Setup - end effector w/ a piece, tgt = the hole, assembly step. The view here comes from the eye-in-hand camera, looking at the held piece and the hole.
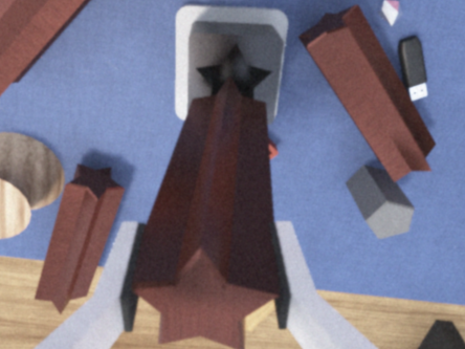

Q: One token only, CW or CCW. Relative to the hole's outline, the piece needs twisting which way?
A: CW

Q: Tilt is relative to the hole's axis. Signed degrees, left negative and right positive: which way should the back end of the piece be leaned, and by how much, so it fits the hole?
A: +5.9°

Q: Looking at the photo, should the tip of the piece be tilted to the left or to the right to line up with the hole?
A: To the left.

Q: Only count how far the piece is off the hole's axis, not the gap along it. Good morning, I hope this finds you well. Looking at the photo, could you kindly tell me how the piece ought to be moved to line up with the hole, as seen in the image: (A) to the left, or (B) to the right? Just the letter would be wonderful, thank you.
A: B

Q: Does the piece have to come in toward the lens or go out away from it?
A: in
